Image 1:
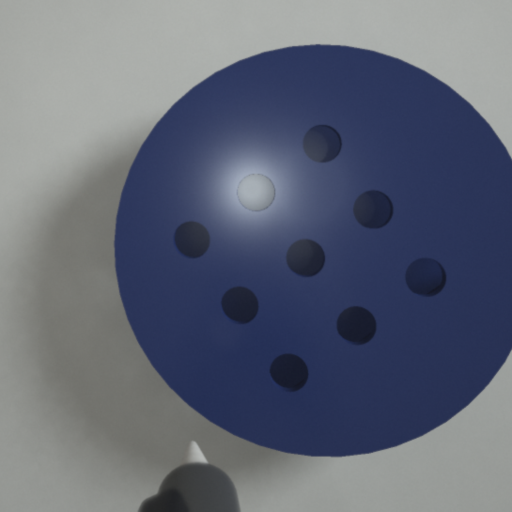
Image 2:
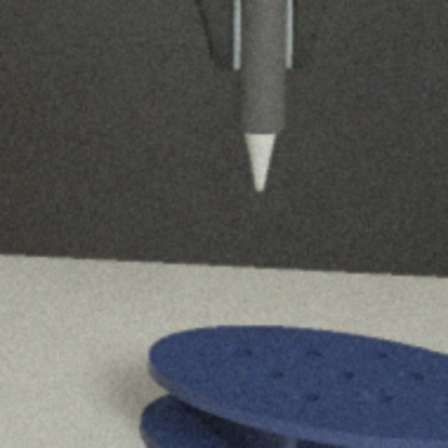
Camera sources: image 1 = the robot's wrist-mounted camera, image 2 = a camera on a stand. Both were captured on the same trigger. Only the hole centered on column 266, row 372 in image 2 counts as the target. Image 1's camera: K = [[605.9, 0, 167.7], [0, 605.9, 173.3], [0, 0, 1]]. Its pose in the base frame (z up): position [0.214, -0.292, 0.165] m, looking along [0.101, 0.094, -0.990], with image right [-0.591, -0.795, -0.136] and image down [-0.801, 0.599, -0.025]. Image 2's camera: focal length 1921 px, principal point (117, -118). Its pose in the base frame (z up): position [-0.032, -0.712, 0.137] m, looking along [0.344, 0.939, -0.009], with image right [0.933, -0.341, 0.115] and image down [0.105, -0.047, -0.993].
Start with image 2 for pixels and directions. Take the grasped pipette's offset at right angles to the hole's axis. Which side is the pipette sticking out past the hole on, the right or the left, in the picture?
left

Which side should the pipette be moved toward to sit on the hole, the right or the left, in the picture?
right

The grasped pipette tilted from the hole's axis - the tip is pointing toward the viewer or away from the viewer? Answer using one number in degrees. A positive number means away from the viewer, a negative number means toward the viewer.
7

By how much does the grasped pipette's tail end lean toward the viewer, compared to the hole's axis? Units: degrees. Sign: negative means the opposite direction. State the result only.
7

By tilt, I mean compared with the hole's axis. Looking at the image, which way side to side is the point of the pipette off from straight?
Right

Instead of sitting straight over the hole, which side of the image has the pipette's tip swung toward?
Right

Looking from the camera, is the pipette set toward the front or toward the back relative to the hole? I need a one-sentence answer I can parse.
It is set toward the back.

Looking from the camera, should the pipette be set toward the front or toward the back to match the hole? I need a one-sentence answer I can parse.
It should be set toward the front.
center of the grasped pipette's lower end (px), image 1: (192, 445)
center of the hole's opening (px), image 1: (356, 325)
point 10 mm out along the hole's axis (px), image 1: (364, 336)
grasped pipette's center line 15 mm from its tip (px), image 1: (196, 494)
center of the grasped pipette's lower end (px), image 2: (259, 189)
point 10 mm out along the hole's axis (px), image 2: (270, 331)
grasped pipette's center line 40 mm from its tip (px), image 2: (261, 39)
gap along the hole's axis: 38.1 mm
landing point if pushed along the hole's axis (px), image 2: (242, 333)
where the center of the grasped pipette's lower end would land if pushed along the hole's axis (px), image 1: (207, 379)

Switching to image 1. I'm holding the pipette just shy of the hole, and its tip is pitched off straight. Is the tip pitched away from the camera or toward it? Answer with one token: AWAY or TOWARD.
TOWARD

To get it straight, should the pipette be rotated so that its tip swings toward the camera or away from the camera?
Away from the camera
